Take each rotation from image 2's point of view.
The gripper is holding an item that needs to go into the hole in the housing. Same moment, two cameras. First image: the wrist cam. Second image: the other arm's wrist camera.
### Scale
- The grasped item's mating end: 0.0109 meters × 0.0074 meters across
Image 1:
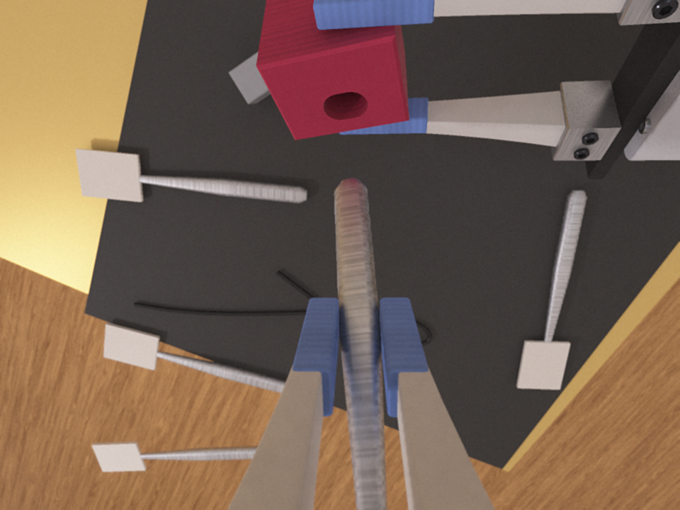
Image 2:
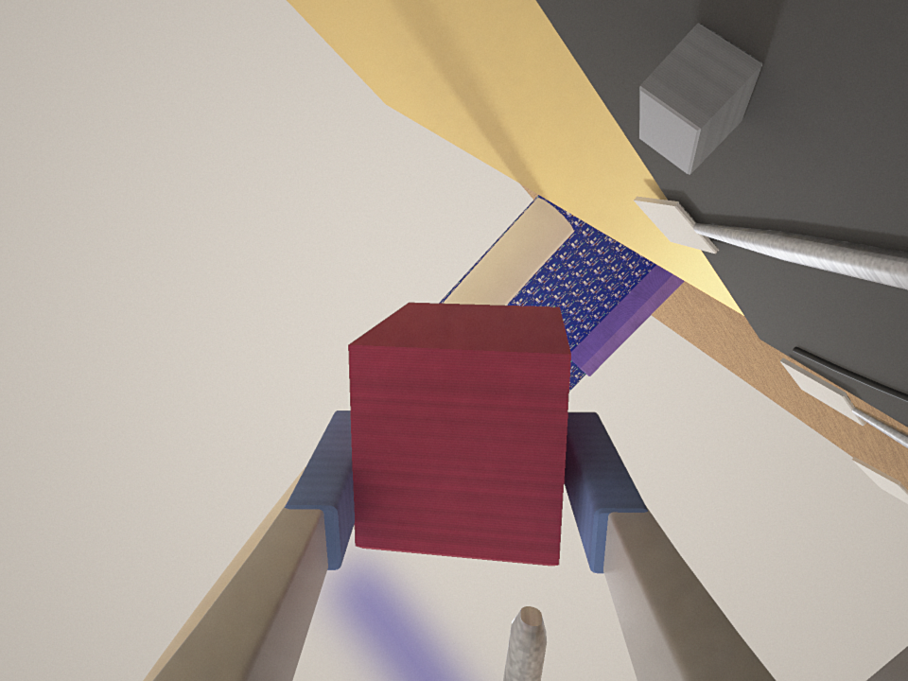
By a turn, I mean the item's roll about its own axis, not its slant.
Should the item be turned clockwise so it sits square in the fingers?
No
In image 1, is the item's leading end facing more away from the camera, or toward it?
Away
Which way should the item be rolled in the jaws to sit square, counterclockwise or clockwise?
Counterclockwise
